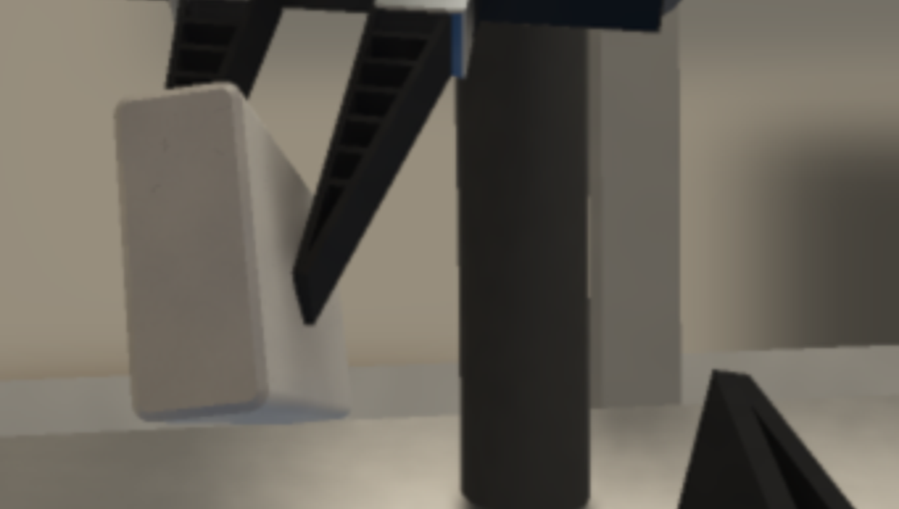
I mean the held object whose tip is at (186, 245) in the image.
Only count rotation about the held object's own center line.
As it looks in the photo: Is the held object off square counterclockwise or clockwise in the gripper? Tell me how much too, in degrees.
Counterclockwise, 14°
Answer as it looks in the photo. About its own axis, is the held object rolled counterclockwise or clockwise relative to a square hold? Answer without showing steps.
Counterclockwise
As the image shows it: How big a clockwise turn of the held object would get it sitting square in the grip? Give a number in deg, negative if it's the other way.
14
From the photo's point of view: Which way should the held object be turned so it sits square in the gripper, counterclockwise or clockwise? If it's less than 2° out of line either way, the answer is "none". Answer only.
Clockwise
